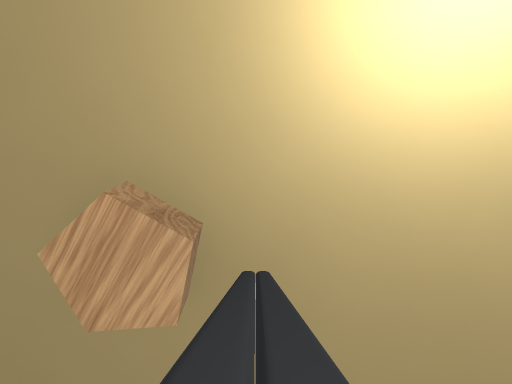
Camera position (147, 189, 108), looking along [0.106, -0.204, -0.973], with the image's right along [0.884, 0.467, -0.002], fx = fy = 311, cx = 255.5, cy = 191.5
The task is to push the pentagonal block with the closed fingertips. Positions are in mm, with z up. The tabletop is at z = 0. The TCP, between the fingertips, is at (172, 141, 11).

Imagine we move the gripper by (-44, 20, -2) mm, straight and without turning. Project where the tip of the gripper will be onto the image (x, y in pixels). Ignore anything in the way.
(163, 169)

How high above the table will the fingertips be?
9 mm

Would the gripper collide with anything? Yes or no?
Yes
